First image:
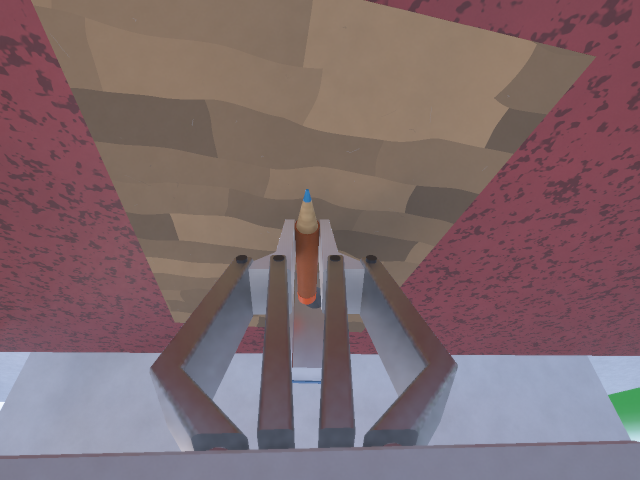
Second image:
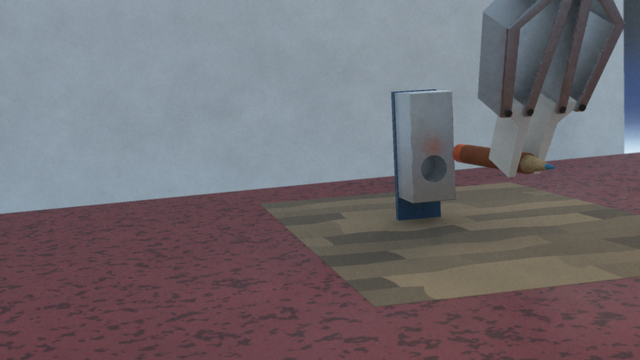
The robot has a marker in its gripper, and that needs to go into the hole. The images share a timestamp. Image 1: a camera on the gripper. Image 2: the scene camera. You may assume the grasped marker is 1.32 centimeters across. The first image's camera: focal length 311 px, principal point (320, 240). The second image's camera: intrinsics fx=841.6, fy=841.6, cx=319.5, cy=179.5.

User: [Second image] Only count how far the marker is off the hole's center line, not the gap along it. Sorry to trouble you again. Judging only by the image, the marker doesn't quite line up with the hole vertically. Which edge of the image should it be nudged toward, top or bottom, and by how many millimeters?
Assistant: Bottom, 15.4 mm
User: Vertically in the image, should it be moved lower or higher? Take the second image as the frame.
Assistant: Lower
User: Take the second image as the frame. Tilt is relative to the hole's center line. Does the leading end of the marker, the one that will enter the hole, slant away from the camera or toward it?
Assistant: toward
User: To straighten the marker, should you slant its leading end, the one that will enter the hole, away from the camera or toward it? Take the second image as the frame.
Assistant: away
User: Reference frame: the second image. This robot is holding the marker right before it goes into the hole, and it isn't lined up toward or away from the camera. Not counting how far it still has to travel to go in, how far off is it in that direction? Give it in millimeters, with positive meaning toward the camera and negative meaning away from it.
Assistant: -6.0 mm
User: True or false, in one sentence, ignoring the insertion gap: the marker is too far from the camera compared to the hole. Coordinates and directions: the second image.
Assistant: True, it is too far from the camera.
